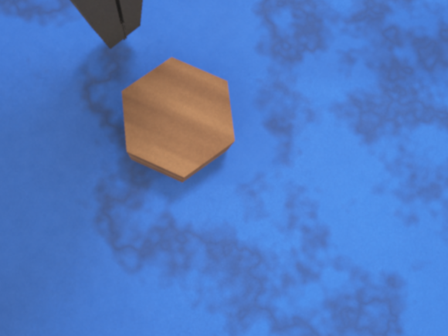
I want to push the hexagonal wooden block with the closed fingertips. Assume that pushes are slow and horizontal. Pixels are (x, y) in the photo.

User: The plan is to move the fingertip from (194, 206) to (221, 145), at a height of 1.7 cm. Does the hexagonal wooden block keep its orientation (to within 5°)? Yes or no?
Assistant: No

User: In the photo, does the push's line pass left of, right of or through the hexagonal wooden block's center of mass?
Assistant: Right of it

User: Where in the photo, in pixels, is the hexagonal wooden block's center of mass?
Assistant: (177, 122)

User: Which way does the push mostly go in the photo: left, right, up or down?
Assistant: up
